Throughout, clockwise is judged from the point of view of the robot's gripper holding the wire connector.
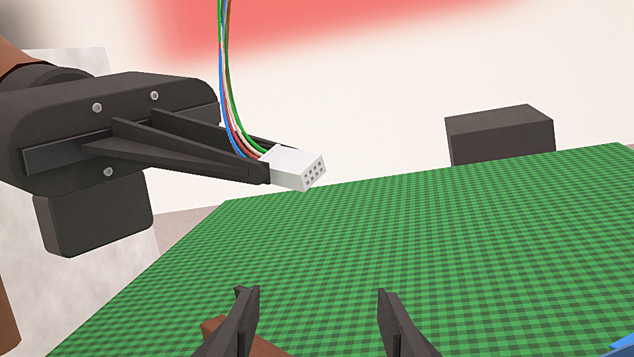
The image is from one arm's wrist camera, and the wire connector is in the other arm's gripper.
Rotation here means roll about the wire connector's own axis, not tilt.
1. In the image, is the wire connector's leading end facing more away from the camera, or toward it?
Toward

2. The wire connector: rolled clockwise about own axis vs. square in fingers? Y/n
Yes

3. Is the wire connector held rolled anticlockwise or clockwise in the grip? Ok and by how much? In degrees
Clockwise, 18°
